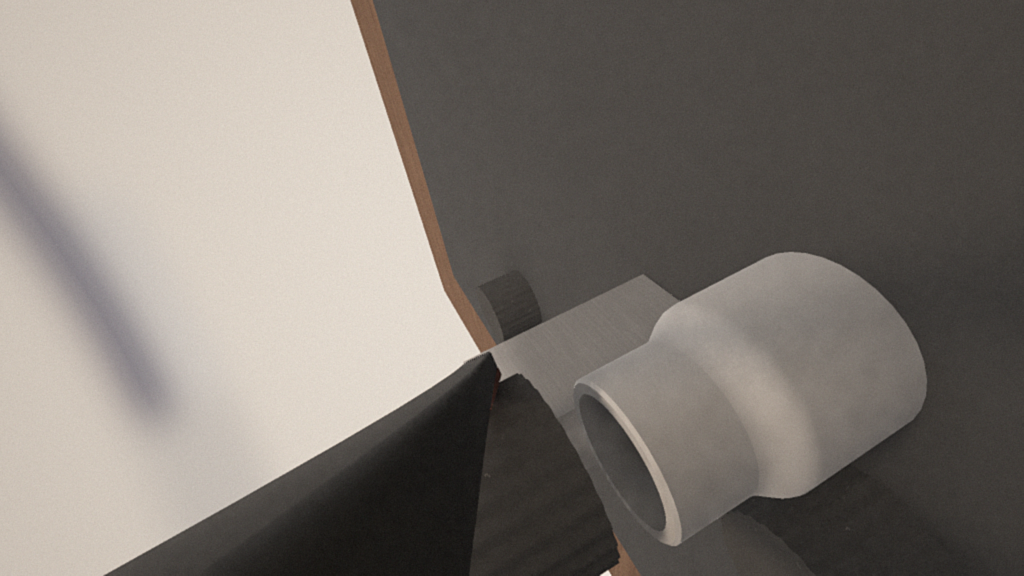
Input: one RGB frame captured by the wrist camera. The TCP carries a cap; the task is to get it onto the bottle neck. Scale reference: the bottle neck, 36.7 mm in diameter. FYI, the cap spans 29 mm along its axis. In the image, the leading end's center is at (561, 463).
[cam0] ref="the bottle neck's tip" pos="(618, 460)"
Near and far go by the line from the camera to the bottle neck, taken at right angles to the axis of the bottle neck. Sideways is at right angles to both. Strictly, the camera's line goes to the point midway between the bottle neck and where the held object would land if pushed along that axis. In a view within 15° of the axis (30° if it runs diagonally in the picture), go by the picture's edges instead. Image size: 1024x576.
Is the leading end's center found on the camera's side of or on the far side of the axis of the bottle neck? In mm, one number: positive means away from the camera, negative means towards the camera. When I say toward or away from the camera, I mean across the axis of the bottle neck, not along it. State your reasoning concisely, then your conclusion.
Leading end at (561, 463), bottle neck at (618, 460)
Gap along the axis ≈ 10.5 mm
Pushed straight on, it lands at (602, 439)
Its miss has a component of 3.2 px away from the camera
Scale that way ≈ 1.22 px/mm
Offset = 3.2 / 1.22 = 2.6 mm
Answer: 2.6
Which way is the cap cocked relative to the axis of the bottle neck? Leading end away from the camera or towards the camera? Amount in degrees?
towards, 1°
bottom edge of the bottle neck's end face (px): (667, 544)
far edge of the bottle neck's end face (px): (600, 468)
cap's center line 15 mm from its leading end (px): (498, 499)
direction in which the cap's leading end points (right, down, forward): [0.88, -0.41, 0.23]
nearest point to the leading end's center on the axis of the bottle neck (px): (575, 485)
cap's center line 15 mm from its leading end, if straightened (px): (498, 499)
